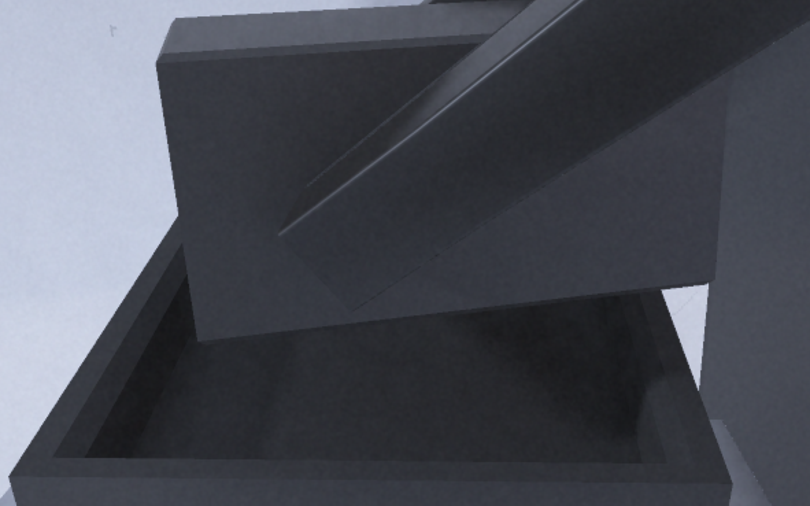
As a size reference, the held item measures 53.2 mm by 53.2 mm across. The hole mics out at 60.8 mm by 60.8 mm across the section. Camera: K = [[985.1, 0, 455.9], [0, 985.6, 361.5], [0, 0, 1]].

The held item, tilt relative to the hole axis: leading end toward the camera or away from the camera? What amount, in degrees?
toward, 8 degrees

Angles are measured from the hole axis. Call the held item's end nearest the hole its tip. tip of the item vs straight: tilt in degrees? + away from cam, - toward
-8°
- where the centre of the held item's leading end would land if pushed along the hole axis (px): (418, 308)

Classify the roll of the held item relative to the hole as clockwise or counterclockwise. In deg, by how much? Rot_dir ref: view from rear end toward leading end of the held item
counterclockwise, 14 degrees
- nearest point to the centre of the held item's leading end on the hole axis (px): (391, 245)
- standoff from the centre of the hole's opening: 9.0 mm
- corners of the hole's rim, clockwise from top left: (210, 215), (601, 219), (670, 451), (78, 446)
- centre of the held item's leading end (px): (417, 245)

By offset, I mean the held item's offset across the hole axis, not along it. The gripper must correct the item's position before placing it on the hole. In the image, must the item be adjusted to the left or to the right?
To the left

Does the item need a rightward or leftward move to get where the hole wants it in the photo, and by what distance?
Leftward, 3.3 mm
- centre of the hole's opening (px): (393, 309)

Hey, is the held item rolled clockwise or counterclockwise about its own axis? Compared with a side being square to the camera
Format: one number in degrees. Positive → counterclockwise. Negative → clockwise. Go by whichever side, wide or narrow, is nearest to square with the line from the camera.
11

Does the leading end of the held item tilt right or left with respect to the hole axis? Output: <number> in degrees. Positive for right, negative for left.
2

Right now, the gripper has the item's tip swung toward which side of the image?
Right
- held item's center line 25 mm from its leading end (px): (406, 34)

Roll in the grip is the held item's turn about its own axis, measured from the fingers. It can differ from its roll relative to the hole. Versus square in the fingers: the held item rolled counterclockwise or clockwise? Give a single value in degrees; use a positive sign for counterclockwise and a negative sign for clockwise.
19
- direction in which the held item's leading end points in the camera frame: [0.04, 0.92, 0.39]
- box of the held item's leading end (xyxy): [203, 182, 705, 344]
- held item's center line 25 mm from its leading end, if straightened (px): (414, 38)
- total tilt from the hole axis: 8 degrees
